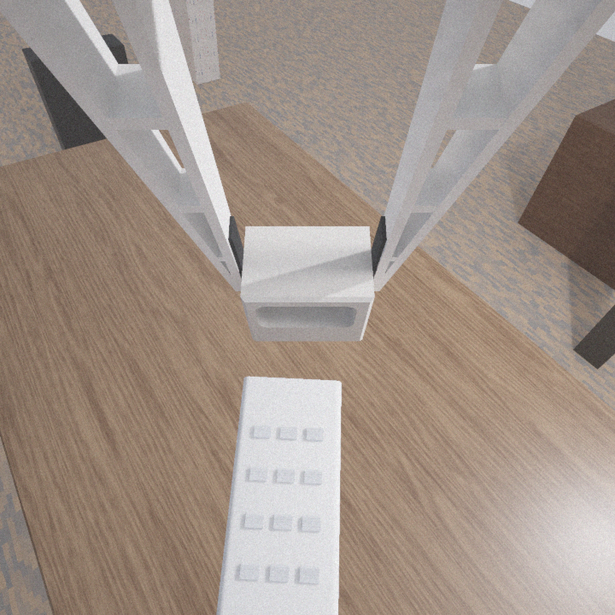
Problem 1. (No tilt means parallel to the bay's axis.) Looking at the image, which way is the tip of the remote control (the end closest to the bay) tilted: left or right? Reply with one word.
right
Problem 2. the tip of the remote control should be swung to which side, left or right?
left
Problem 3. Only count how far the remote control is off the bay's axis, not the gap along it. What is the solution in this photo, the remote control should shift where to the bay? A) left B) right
B
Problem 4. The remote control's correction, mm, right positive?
4.3 mm
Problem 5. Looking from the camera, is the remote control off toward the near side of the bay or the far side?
Near side
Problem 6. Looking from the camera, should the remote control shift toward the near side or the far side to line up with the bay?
Far side
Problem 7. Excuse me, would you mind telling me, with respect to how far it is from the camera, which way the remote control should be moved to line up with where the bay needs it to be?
Farther from the camera
